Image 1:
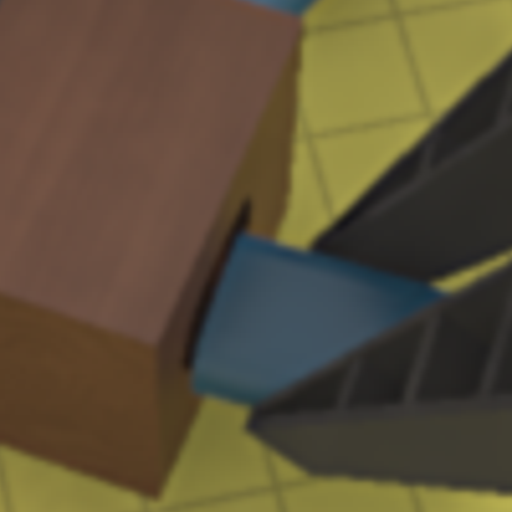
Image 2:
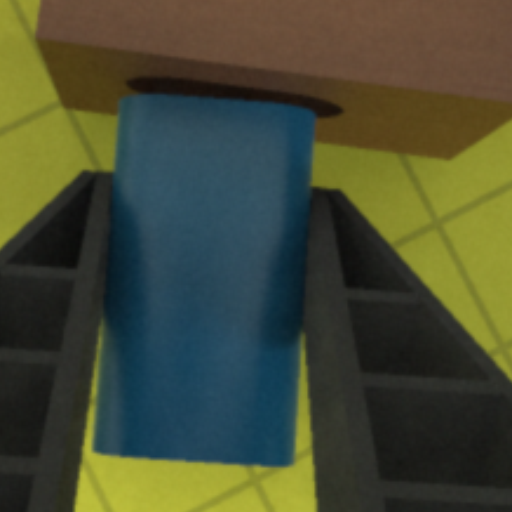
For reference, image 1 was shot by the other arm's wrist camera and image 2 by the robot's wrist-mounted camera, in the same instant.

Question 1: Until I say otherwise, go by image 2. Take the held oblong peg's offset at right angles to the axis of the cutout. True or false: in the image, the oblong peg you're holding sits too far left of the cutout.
True
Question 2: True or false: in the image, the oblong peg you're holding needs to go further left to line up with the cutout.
False
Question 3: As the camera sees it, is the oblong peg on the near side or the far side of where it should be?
the far side
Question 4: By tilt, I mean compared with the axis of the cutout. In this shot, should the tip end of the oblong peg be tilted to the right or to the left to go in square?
It should be tilted to the right.
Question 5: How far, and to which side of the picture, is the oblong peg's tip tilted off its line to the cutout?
3.3° to the left
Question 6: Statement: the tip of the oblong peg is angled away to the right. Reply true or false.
false
